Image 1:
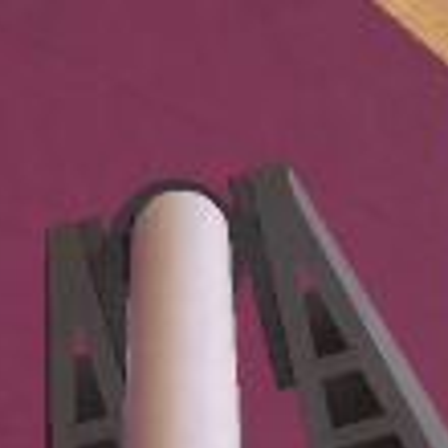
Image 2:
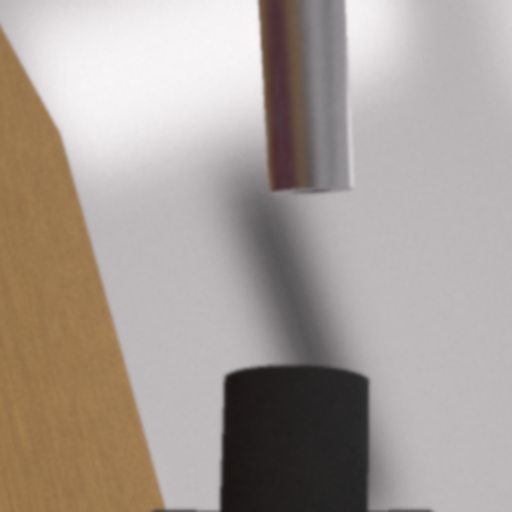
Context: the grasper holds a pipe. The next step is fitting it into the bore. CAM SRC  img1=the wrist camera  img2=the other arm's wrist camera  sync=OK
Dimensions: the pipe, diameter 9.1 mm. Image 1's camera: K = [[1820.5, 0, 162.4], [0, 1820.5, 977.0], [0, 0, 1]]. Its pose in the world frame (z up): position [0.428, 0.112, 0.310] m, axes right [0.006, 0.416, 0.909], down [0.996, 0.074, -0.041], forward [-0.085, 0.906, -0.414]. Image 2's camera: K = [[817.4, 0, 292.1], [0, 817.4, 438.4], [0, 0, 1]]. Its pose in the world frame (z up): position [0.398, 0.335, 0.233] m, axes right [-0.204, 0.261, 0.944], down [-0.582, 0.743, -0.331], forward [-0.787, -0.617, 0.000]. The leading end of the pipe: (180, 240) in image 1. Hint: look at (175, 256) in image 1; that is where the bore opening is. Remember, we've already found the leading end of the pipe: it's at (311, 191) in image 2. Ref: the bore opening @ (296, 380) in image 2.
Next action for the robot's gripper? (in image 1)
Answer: Tilt the pipe's tail end 21° toward the top of the picture, pivoting on its leading end. Shift the pipe 1.9 mm toward the bottom of the picture. Then push it straight in.
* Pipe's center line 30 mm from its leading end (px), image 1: (181, 387)
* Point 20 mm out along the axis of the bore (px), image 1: (173, 261)
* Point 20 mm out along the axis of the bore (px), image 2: (300, 193)
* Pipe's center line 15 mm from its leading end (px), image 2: (303, 39)
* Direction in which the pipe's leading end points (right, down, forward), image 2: [0.06, 0.97, 0.22]
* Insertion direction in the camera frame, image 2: [-0.02, 0.99, -0.14]
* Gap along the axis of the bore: 21.0 mm
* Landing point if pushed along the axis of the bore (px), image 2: (307, 384)
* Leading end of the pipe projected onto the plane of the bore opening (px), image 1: (181, 236)
